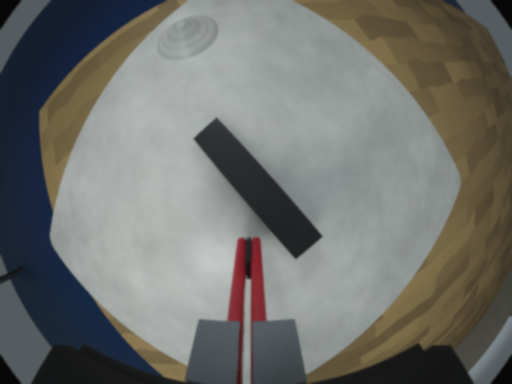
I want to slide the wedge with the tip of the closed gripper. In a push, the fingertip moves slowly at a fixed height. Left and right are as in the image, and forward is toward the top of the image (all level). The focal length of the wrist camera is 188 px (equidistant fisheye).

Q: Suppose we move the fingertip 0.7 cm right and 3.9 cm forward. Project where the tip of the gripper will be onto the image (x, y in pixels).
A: (258, 190)

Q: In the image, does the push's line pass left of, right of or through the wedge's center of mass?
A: Left of it

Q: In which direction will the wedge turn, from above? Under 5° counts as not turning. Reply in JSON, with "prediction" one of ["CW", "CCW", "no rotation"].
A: {"prediction": "CW"}
